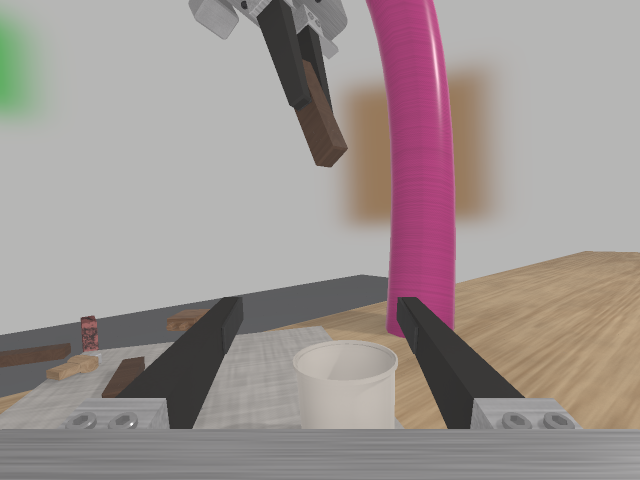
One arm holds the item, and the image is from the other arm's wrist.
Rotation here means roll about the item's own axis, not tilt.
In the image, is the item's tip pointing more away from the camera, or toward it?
toward
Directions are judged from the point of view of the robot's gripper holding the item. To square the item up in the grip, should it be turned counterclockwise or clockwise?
counterclockwise
